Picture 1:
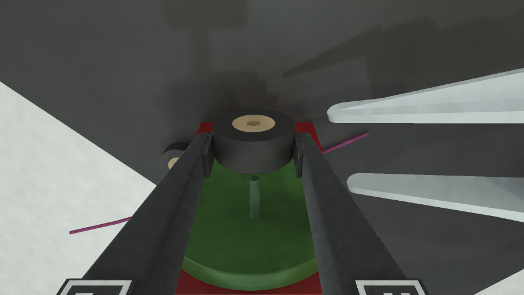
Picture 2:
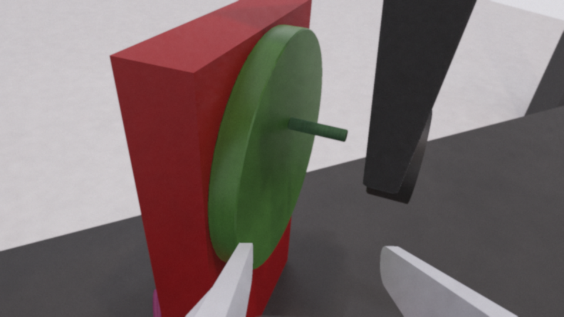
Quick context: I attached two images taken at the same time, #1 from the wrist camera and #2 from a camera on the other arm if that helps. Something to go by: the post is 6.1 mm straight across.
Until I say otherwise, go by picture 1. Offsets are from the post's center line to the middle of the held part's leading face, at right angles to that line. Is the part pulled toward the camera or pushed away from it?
pushed
